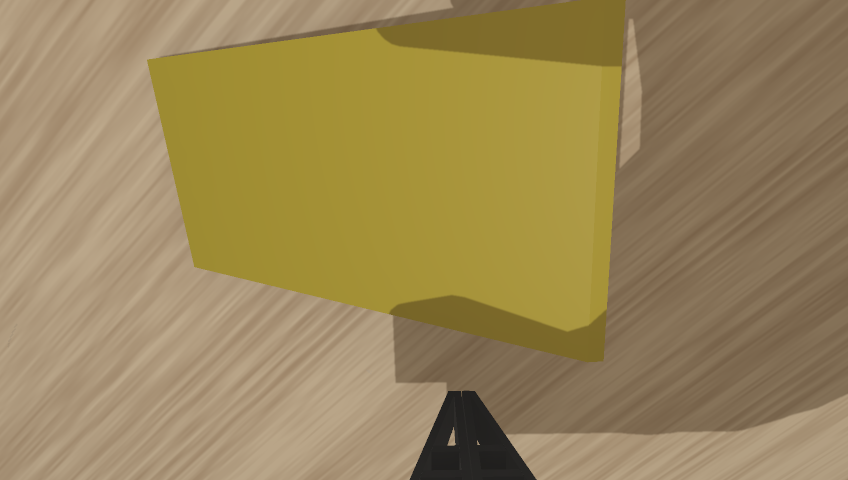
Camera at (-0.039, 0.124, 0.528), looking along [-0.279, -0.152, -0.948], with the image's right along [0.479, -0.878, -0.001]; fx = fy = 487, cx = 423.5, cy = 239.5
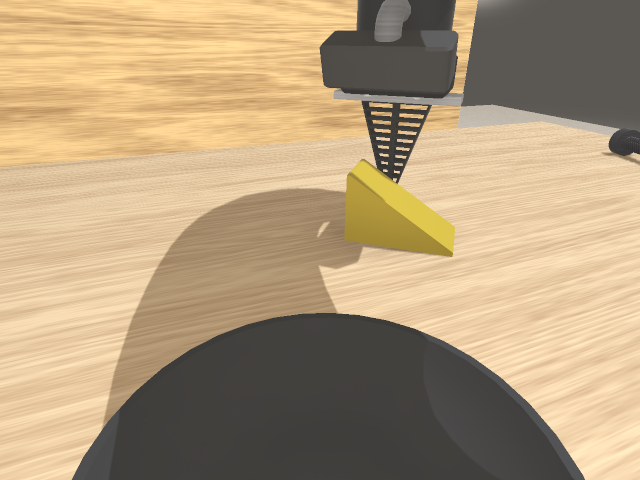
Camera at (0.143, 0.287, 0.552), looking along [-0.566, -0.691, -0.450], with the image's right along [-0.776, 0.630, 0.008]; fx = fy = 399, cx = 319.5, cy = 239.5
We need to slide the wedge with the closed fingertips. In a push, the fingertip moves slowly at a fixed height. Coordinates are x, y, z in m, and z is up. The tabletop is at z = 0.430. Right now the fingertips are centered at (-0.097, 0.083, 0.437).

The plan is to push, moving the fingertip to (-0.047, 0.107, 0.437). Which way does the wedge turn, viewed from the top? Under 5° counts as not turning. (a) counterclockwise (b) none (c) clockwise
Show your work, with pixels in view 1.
The push goes from (461, 406) to (485, 160).
In view 1, it goes mostly up.
The center of mass is at (400, 167). Projected to the push's height, it's at (402, 159).
The push's line passes right of the center of mass.
Pushing up, right of the center of mass, turns it counterclockwise.
Answer: a

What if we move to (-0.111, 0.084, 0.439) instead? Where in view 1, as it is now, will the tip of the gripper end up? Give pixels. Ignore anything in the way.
(427, 455)

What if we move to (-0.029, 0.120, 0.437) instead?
(472, 31)
